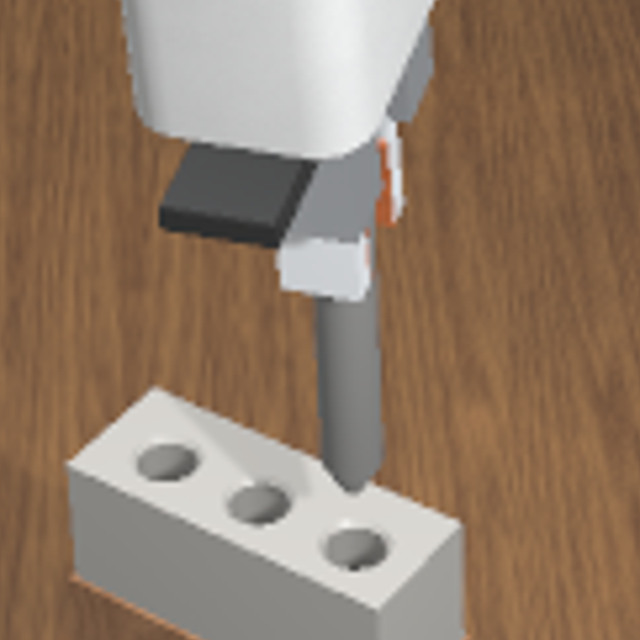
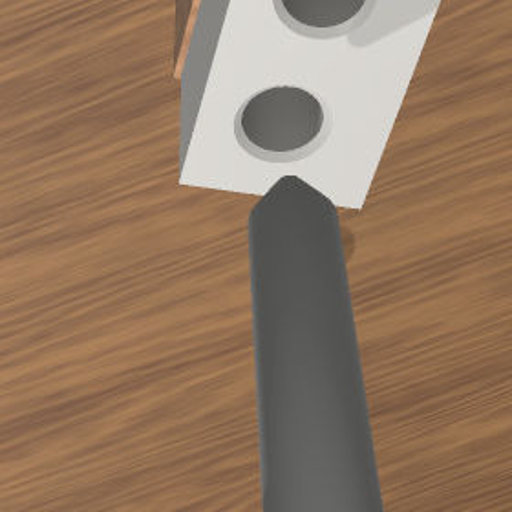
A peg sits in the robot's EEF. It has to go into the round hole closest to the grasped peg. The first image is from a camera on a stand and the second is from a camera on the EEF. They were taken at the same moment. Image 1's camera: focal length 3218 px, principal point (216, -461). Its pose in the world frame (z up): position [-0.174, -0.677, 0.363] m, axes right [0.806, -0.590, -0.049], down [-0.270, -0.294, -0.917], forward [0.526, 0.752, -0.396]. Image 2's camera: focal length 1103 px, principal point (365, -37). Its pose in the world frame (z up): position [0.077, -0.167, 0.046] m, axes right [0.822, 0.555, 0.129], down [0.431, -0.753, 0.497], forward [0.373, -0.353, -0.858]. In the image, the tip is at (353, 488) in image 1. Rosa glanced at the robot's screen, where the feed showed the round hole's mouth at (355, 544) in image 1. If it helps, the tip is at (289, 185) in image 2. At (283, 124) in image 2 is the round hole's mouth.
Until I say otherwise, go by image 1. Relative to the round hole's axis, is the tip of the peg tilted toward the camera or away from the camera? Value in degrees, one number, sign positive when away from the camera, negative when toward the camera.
0
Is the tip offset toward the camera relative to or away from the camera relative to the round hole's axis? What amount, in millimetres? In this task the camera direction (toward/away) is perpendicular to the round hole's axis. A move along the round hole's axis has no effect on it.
0.0 mm
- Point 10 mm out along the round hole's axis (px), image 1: (353, 505)
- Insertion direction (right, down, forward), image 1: [0.05, 0.92, 0.40]
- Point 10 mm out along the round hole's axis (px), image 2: (287, 166)
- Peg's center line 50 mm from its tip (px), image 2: (321, 495)
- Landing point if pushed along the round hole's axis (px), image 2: (282, 124)
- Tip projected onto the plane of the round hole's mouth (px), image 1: (355, 544)
